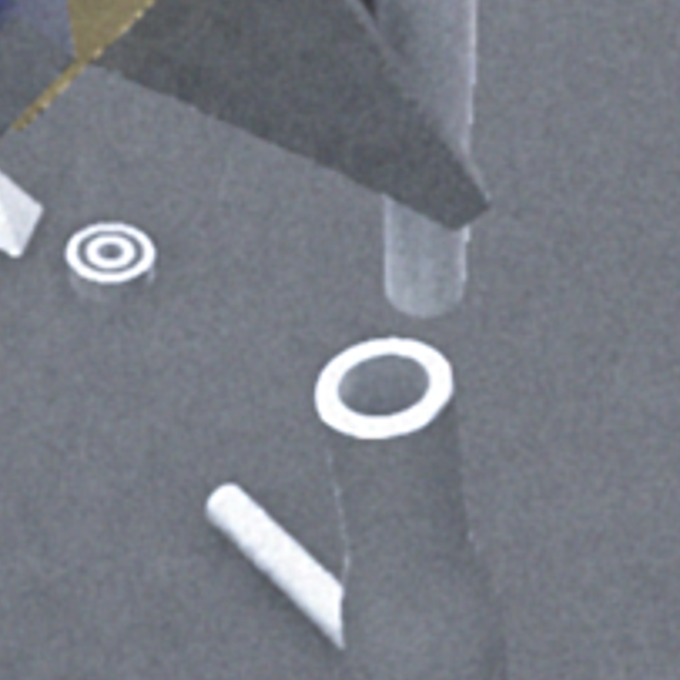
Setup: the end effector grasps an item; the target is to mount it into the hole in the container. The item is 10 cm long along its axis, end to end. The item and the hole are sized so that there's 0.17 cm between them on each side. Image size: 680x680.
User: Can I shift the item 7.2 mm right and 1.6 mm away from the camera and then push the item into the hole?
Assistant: No. That move goes the wrong way. Tilt the item's rear end 3.8 degrees left and 15.5 degrees away from the camera, pivoting on its tip. Move the item 7.2 mm left and 1.6 mm away from the camera. Then push it straight in.
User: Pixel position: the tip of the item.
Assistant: (425, 284)
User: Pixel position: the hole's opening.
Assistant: (383, 384)
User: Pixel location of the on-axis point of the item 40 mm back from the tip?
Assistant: (425, 63)
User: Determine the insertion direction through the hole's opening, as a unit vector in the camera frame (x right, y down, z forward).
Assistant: [0.24, 0.64, 0.73]
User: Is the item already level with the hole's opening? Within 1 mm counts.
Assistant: no
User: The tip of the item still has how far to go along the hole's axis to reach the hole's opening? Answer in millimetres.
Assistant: 17.6 mm
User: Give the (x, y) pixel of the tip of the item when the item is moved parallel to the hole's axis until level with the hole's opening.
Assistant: (437, 384)
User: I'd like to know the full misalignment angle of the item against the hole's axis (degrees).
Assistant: 15.9 degrees
